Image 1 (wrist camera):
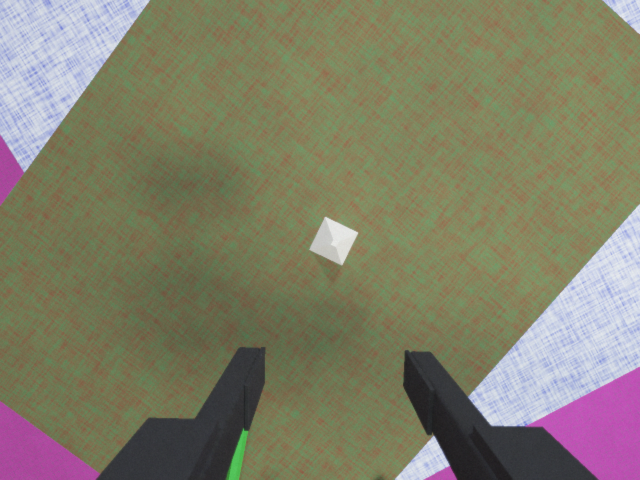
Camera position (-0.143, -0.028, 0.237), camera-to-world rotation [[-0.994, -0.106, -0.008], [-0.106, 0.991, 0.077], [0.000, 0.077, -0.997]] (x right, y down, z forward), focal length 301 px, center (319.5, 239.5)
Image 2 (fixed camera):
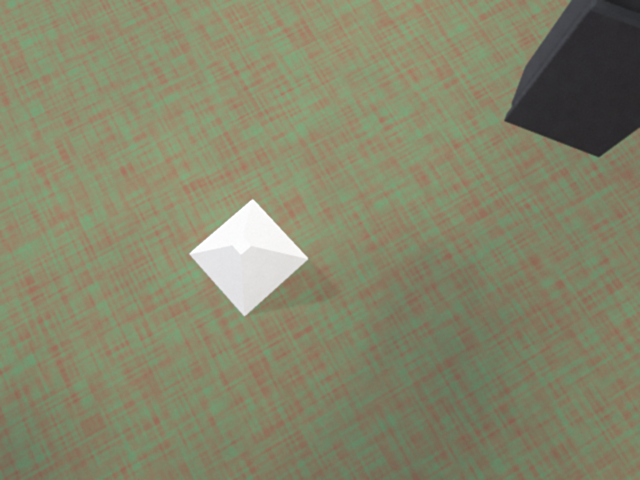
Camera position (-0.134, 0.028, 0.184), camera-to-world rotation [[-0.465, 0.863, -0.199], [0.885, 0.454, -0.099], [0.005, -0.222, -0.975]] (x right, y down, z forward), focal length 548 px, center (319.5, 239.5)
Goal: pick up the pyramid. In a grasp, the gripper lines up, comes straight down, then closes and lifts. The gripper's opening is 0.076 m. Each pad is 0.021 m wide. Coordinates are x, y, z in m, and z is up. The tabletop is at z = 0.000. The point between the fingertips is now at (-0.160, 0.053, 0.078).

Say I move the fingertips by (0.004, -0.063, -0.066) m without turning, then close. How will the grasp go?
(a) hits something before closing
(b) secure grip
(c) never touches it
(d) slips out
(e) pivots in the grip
d

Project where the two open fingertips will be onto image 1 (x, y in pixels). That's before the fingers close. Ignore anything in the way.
(284, 241) and (385, 243)

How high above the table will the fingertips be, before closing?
0.012 m
